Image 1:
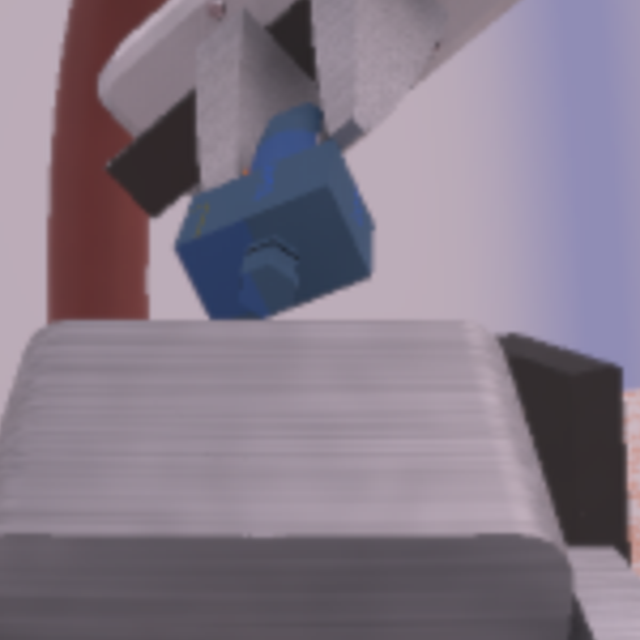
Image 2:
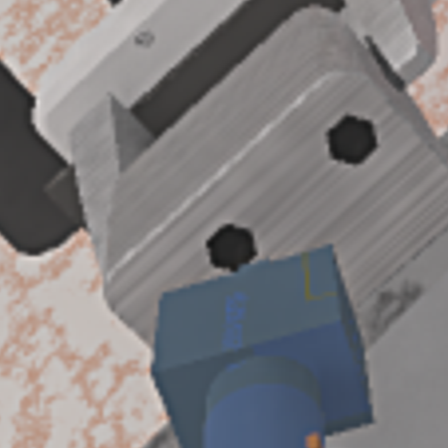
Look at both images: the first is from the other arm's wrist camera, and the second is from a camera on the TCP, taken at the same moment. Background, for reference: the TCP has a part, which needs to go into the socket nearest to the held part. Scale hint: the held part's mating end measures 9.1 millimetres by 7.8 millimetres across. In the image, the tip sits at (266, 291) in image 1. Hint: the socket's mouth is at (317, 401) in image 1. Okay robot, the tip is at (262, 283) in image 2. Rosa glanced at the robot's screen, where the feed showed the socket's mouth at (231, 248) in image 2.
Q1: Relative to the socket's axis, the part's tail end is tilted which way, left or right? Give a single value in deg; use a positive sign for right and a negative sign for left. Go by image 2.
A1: -4

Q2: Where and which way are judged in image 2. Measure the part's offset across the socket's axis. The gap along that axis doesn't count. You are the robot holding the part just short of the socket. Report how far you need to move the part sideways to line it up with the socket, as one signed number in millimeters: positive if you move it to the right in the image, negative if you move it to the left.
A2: -4 mm

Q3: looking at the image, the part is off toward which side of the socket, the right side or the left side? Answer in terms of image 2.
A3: the right side

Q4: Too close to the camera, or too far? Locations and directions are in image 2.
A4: Too close.

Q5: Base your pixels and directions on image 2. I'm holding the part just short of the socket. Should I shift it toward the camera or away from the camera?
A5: I should shift it away from the camera.

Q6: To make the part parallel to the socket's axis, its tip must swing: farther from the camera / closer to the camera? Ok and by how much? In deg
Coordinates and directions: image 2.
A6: 3 degrees farther

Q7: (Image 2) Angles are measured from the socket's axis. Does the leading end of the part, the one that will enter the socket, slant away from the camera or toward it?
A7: toward
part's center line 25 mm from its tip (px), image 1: (279, 228)
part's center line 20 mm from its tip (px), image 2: (262, 348)
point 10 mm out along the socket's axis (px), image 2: (234, 270)
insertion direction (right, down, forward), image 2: [-0.05, -0.28, 0.96]
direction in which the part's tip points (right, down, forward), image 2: [0.01, -0.34, 0.94]
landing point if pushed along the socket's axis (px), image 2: (250, 214)
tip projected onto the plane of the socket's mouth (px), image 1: (266, 385)
